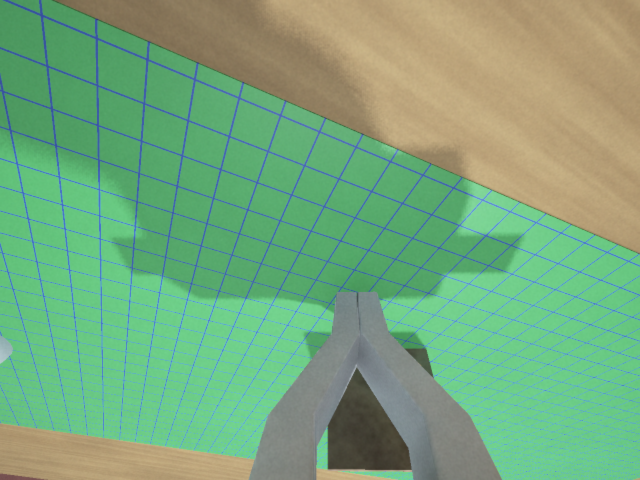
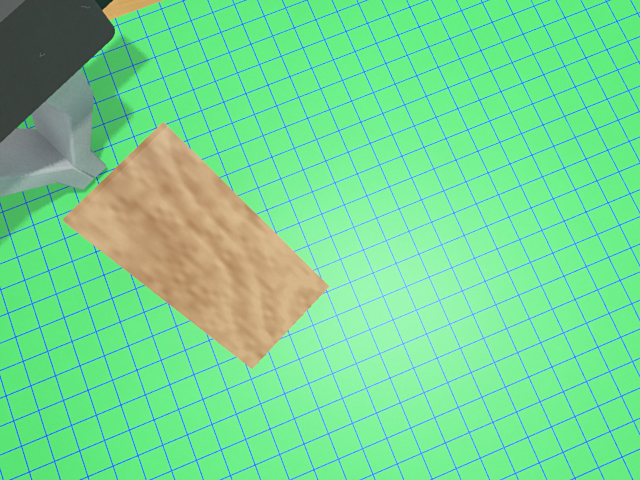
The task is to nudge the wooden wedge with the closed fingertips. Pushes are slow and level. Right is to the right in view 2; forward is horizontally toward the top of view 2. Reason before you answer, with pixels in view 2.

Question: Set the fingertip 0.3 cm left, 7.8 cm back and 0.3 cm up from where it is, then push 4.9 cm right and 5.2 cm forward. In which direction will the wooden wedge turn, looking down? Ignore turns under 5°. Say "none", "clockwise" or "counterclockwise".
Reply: Center of mass: [196, 239]
Path: [49, 351] to [179, 220]
Looking along the push, its line passes 1.2 cm left of the center of mass.
Pushing on the left turns it clockwise.
Answer: clockwise
